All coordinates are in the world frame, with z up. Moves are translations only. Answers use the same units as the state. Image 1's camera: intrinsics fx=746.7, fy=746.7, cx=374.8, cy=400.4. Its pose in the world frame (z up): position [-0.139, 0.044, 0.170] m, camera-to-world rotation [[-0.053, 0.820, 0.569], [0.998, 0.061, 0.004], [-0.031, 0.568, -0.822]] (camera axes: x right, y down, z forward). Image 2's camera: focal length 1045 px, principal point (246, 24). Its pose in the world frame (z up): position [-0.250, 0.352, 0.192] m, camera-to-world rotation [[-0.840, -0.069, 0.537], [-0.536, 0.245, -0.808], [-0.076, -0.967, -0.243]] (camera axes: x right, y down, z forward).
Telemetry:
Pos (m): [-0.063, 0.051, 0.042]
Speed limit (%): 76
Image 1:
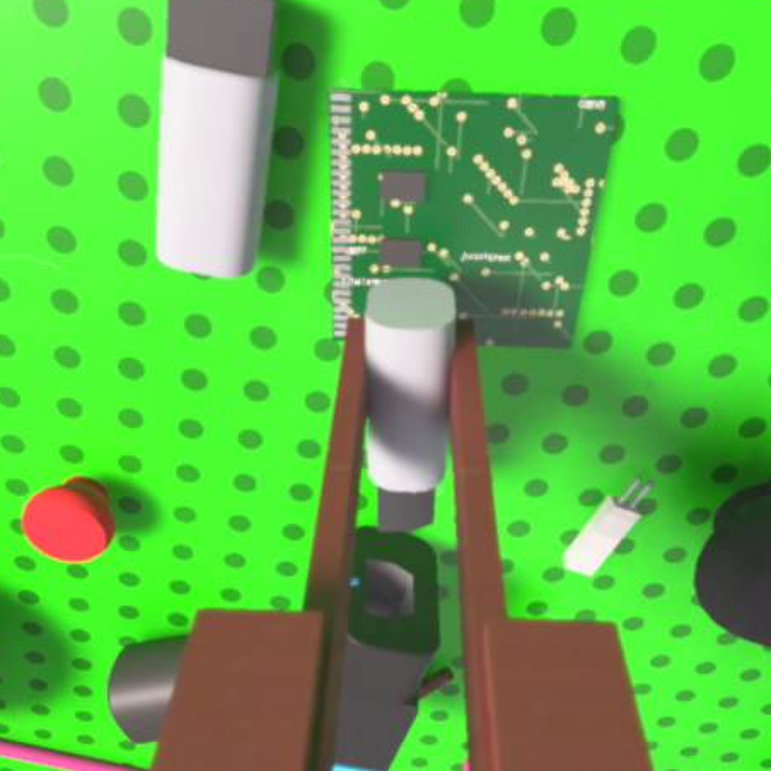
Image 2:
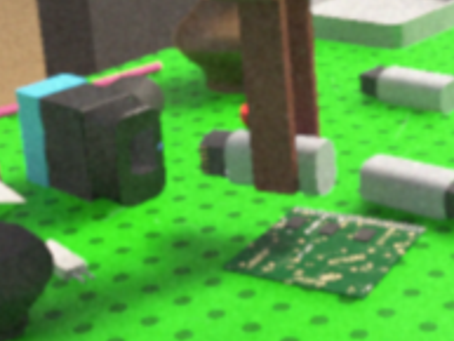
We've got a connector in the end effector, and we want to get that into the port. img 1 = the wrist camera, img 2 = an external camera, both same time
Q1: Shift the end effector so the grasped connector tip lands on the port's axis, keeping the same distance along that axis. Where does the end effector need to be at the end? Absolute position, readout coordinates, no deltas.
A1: [-0.062, 0.056, 0.037]
